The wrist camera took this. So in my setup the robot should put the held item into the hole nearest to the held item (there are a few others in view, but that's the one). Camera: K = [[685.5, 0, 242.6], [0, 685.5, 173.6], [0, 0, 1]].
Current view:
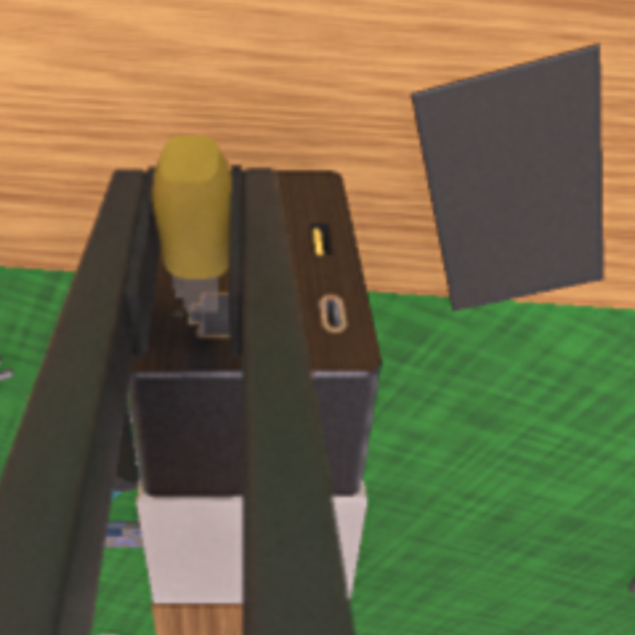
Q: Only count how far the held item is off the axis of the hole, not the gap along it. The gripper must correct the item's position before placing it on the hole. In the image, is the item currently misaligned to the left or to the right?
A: To the left

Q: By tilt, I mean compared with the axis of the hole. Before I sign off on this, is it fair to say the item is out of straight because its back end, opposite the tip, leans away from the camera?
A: No
